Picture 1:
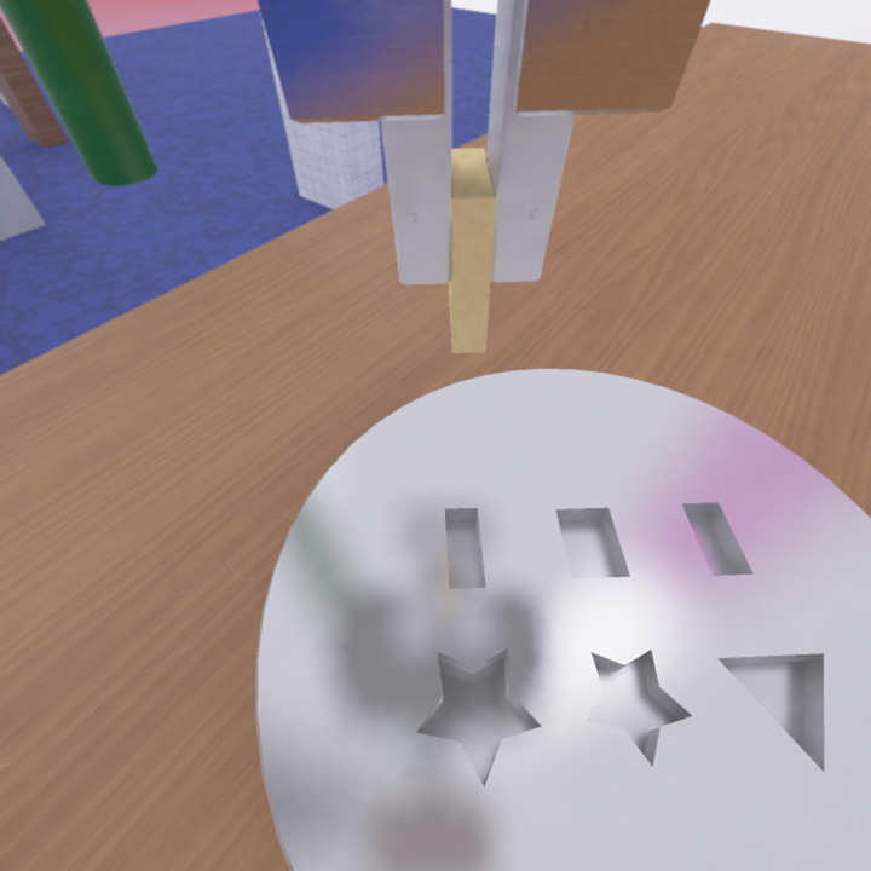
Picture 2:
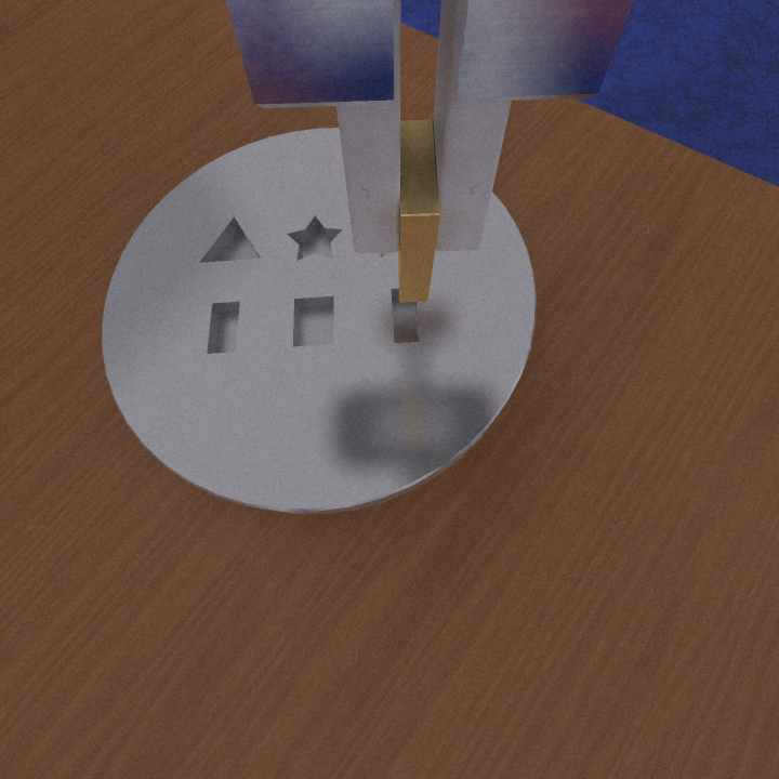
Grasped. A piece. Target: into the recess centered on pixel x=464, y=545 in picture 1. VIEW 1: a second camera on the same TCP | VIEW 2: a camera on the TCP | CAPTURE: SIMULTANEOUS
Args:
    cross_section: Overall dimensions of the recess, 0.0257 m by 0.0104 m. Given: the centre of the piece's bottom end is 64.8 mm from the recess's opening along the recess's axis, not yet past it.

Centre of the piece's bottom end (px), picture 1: (465, 321)
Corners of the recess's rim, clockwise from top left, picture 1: (444, 508), (477, 507), (486, 587), (449, 588)
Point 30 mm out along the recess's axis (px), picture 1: (470, 491)
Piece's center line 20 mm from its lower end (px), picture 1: (468, 231)
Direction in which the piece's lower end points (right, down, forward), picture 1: [0.02, 0.66, 0.75]
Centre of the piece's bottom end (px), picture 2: (411, 263)
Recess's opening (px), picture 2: (404, 314)
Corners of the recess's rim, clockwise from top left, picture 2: (390, 289), (415, 287), (419, 341), (394, 343)
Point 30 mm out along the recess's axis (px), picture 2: (403, 271)
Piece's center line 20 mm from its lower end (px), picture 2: (415, 206)
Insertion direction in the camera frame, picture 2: [0.05, 0.33, 0.94]
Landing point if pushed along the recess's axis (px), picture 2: (411, 363)
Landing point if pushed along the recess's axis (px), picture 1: (455, 483)
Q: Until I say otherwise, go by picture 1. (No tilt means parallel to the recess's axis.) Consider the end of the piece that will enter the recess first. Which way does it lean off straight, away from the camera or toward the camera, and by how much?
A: Toward the camera, 2°
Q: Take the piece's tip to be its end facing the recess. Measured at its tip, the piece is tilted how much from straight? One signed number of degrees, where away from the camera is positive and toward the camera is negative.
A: -2°
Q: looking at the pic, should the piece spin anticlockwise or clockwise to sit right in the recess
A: anticlockwise
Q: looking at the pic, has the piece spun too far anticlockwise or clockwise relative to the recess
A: clockwise
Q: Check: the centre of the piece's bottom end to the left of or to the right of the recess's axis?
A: Left
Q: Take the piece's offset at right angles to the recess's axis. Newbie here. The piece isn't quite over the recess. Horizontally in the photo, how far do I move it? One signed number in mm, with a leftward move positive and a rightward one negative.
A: -5 mm
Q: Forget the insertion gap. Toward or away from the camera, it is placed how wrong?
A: Too far away from the camera
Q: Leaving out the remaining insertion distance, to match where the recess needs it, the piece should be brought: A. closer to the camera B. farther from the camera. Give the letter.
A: A
